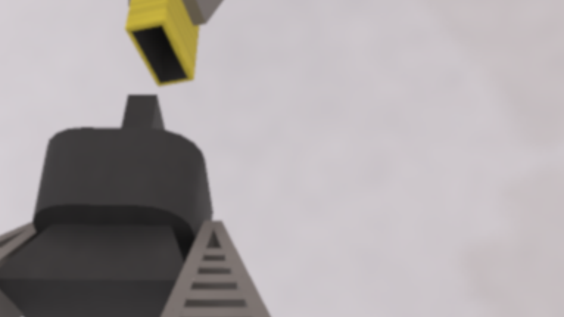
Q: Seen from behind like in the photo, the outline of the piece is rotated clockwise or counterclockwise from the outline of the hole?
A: clockwise
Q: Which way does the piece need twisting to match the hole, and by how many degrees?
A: Counterclockwise, 14°
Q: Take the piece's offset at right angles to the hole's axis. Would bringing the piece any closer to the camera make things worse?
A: No
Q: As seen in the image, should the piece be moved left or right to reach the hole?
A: Right
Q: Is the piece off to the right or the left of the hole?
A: It's off to the left.
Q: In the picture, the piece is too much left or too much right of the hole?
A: Too much left
